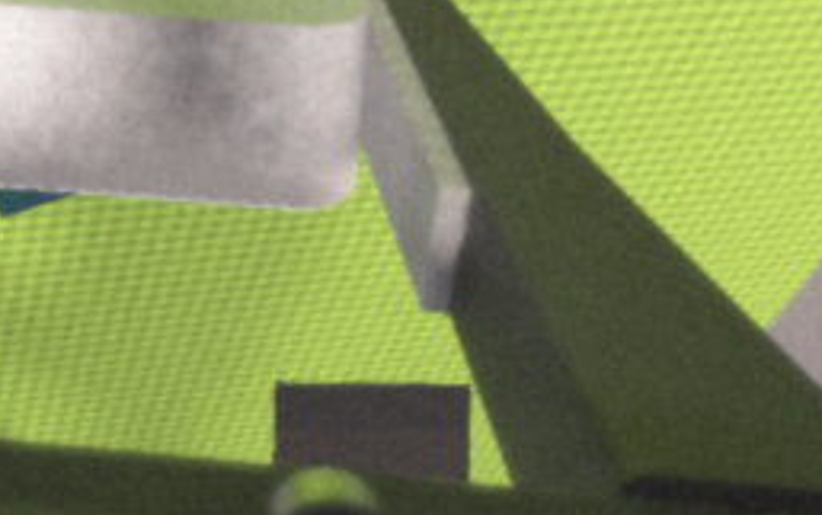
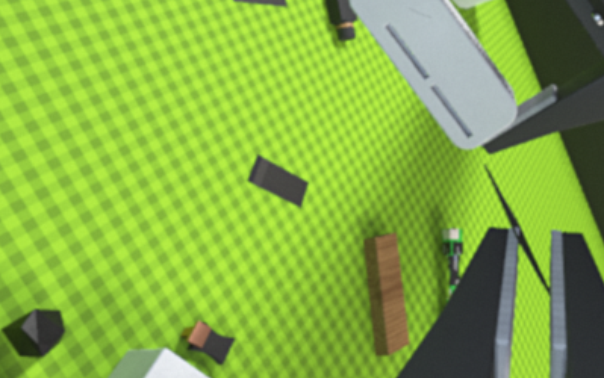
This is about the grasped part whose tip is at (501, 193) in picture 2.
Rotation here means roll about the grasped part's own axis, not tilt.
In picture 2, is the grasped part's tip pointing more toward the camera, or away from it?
away
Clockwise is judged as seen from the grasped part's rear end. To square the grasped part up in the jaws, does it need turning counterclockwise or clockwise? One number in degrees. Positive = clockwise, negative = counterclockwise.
30
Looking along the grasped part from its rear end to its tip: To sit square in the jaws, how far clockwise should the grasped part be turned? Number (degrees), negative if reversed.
30
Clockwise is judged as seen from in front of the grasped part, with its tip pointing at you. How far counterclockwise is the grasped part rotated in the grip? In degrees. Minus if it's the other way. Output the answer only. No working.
-30
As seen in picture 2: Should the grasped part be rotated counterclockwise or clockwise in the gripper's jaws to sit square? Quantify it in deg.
clockwise, 30°
